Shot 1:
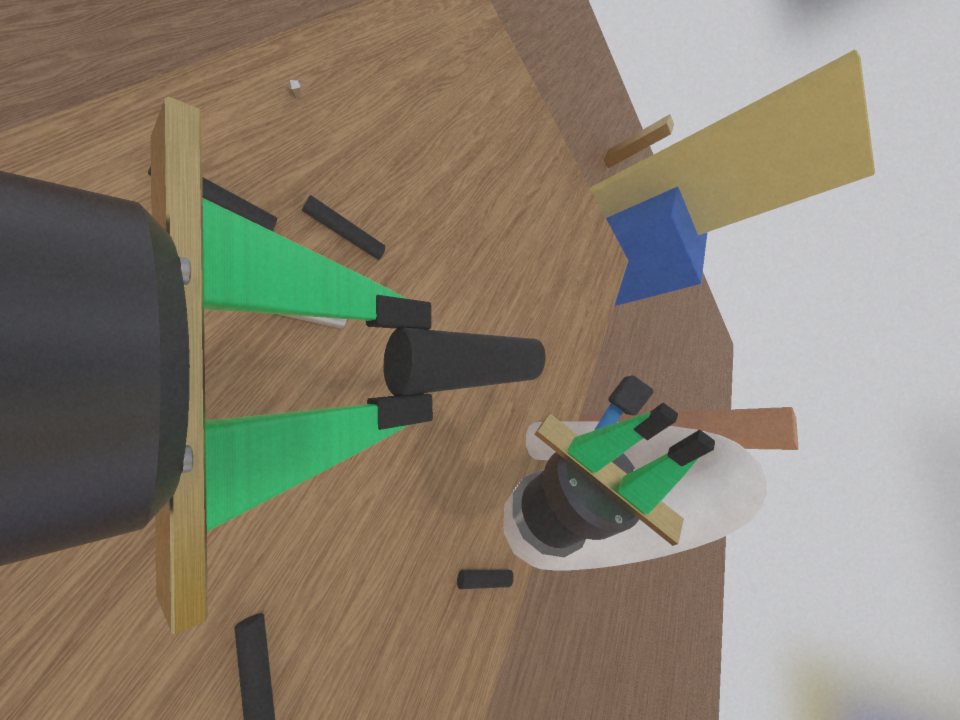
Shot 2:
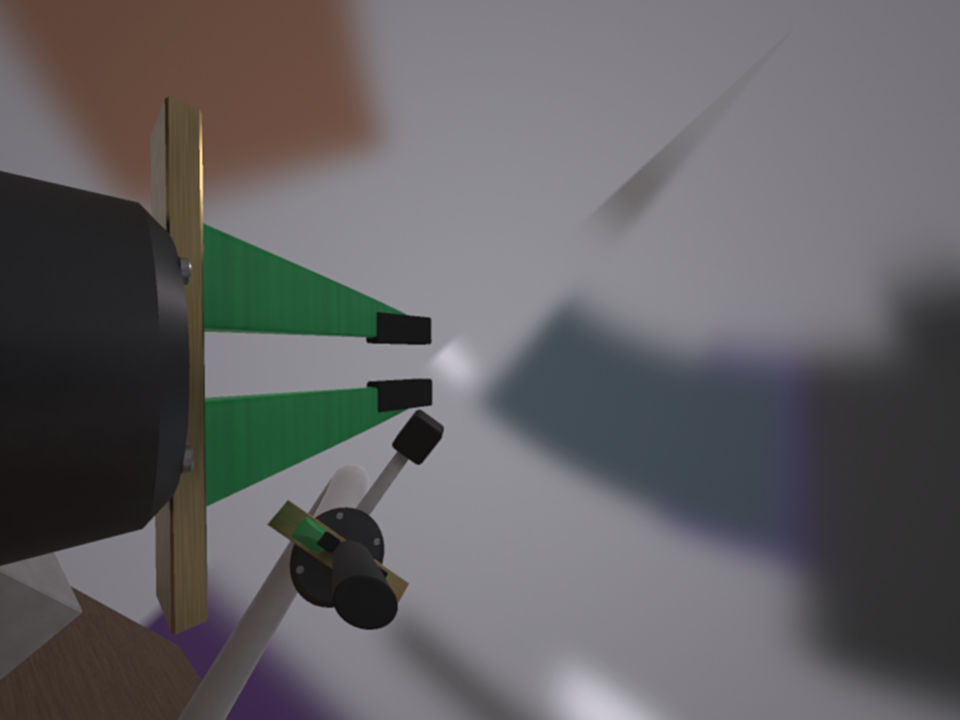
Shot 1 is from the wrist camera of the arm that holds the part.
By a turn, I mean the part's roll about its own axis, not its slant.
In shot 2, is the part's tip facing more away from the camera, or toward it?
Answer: toward
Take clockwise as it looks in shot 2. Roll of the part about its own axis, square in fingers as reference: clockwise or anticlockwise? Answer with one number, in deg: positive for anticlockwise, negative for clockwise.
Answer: +9.0
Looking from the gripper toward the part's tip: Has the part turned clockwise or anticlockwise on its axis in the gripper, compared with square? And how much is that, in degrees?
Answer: 9.0° clockwise
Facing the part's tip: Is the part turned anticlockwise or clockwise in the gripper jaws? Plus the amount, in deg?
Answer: 9.0° anticlockwise
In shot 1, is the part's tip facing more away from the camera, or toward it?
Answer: away
